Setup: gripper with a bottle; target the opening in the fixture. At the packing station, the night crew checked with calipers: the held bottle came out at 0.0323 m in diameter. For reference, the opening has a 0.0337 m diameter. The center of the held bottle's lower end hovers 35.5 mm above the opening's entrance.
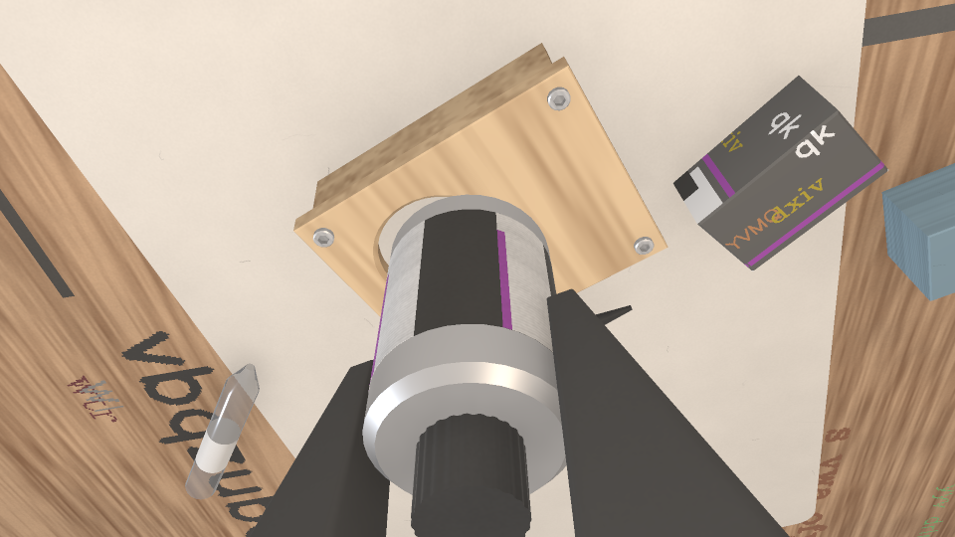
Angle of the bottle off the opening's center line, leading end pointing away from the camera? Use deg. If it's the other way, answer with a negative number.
+3

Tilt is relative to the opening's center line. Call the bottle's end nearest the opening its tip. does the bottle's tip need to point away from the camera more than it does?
no

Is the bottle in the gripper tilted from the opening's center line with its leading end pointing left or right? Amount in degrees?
Right, 4°

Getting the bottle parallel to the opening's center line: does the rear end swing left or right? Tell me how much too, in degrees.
Right, 4°

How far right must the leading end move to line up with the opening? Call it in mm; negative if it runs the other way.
-7

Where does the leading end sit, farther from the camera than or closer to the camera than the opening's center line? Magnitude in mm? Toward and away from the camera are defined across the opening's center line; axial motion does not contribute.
Closer, 25 mm

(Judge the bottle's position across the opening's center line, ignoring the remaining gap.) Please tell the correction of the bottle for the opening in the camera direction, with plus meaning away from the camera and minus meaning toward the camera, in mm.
+25 mm

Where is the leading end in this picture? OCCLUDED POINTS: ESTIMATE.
(470,257)

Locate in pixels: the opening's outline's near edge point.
(434,199)

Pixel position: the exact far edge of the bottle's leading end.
(474,310)

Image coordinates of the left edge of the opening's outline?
(378,258)

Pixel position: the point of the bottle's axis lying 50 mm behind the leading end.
(470,454)

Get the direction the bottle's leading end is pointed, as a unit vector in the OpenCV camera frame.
[-0.01, -0.59, 0.81]

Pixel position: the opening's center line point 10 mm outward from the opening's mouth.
(443,275)

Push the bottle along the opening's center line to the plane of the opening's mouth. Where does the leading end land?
(458,169)

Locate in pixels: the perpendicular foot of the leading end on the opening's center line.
(448,346)

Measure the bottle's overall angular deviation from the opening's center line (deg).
5°
